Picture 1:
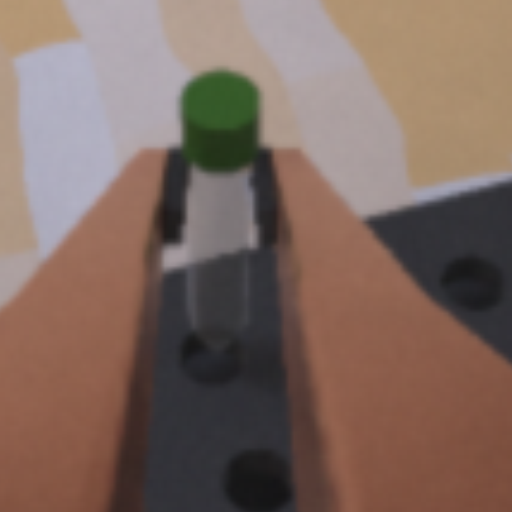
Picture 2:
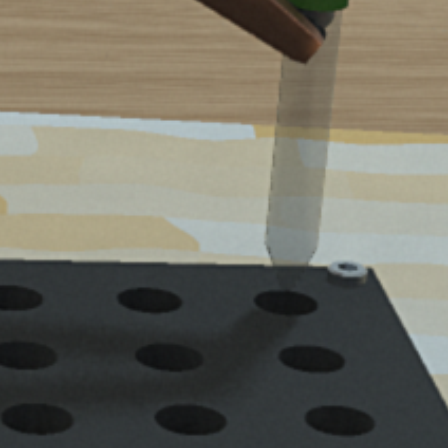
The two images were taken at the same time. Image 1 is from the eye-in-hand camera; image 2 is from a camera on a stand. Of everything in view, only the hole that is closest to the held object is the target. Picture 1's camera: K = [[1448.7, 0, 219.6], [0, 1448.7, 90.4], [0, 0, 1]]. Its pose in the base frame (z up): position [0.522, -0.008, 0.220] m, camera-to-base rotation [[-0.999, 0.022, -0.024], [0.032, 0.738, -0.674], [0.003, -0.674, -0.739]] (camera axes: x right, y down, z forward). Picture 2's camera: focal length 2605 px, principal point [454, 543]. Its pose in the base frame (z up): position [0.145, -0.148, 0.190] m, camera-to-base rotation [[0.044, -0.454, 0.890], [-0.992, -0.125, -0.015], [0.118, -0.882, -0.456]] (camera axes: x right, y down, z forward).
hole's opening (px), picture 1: [212, 356]
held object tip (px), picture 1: [218, 345]
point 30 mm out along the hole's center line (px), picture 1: [211, 234]
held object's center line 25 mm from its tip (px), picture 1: [219, 243]
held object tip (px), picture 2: [286, 287]
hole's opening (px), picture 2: [286, 302]
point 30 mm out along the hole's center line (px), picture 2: [303, 117]
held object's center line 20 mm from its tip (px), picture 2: [299, 164]
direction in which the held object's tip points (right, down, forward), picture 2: [-0.12, 0.88, 0.46]
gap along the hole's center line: 3 mm
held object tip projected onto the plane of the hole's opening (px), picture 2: [285, 304]
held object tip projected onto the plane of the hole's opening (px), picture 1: [218, 356]
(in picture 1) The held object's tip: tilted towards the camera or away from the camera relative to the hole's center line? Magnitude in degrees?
0.3° towards
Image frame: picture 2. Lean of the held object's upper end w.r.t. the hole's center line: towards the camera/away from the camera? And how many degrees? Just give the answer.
0.3° towards
